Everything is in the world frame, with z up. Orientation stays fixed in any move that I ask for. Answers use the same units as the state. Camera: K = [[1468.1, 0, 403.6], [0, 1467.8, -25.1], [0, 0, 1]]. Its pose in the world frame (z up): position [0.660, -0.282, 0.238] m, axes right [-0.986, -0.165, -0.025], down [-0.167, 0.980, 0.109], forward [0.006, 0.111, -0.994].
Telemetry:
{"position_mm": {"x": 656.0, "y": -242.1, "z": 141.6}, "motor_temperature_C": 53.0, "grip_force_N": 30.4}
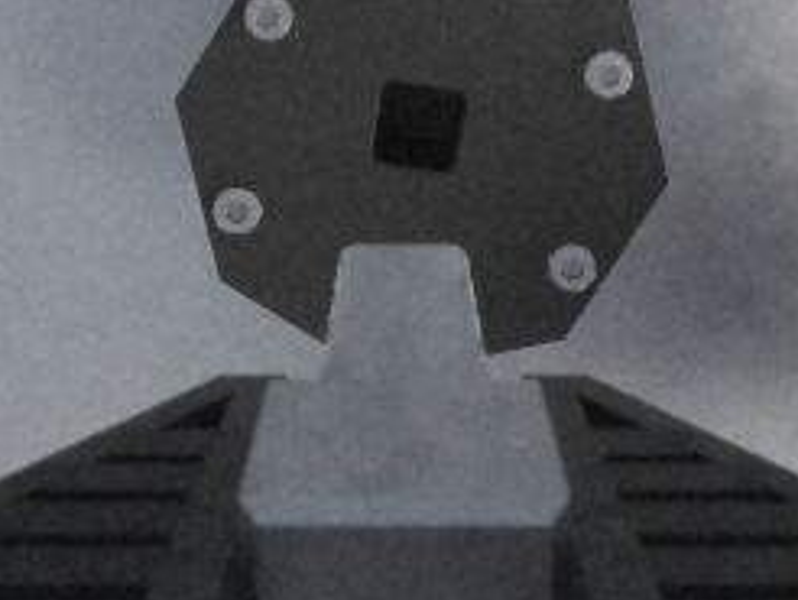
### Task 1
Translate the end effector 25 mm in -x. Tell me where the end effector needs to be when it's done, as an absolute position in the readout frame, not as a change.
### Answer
{"x": 631.0, "y": -242.1, "z": 141.6}

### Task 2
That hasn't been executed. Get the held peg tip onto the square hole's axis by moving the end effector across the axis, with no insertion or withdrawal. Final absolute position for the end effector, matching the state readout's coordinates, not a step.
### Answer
{"x": 655.9, "y": -242.0, "z": 141.6}
